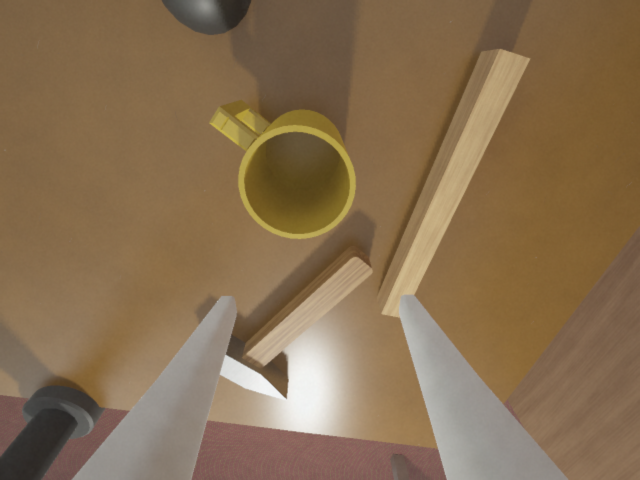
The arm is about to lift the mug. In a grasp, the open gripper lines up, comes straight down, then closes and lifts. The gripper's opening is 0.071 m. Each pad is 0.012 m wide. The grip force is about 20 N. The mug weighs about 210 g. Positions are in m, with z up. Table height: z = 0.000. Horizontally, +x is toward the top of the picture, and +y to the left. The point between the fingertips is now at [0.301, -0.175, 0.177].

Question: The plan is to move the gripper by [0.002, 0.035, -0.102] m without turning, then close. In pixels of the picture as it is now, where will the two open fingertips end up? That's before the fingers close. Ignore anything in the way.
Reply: [219, 211] and [318, 210]

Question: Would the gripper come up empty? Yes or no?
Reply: Yes

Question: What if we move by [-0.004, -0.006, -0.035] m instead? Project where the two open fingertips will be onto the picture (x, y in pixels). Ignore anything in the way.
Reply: [263, 267] and [394, 267]

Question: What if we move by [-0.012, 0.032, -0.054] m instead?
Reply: [205, 262] and [323, 261]

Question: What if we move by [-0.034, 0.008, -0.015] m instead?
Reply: [235, 337] and [369, 336]

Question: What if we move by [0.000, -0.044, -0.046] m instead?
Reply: [332, 251] and [458, 250]
